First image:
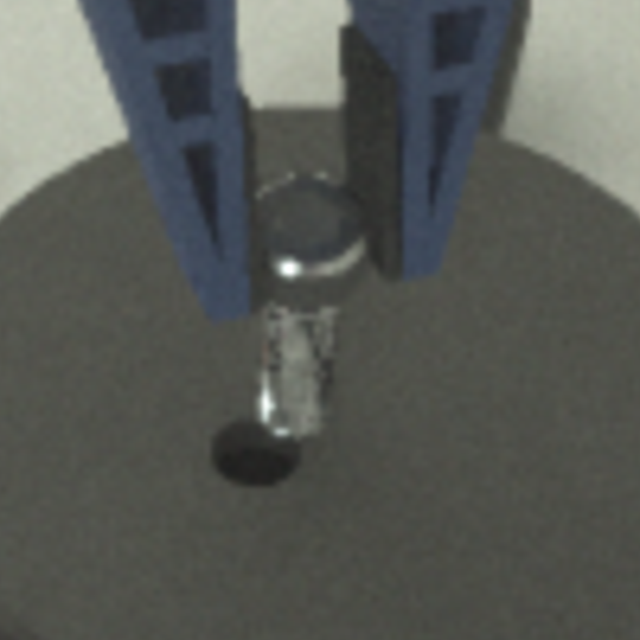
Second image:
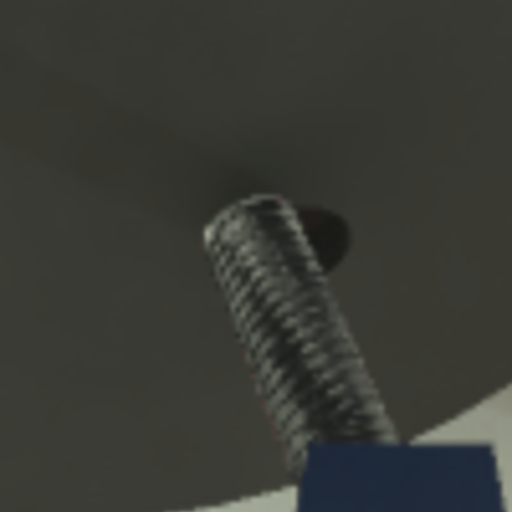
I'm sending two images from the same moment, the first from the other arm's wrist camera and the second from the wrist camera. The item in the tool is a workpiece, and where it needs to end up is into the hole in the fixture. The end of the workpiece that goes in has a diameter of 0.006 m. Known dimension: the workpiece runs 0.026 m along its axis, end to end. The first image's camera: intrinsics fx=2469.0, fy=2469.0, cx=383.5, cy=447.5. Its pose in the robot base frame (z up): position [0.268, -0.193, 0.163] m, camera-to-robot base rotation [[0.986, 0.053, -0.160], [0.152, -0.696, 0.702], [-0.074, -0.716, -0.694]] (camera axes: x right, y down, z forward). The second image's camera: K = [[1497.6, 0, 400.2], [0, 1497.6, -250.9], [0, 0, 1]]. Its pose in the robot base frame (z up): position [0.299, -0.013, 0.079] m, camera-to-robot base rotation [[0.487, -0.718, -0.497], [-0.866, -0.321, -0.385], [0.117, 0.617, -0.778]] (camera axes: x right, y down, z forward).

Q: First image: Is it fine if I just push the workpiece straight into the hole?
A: Not yet. Swing the workpiece's tail end 10° farther from the camera, pivoting on its tip. Shift the workpiece 2.9 mm left and 4.0 mm closer to the camera. Then slide it straight in.
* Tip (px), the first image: (292, 409)
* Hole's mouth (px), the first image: (256, 452)
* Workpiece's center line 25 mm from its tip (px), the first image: (307, 229)
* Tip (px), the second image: (247, 226)
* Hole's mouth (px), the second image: (292, 248)
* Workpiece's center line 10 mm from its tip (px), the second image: (305, 363)
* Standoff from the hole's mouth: 0.9 mm
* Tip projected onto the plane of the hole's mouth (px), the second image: (245, 213)
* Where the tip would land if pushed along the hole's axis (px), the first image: (292, 416)
